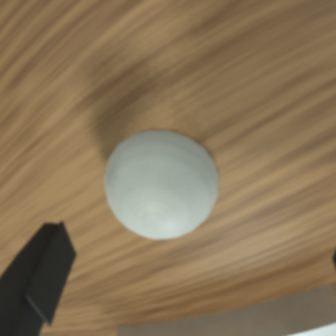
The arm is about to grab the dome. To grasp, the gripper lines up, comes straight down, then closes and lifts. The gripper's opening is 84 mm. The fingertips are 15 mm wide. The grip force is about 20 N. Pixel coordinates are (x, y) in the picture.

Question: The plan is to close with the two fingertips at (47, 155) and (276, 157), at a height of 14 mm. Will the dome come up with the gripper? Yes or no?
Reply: No
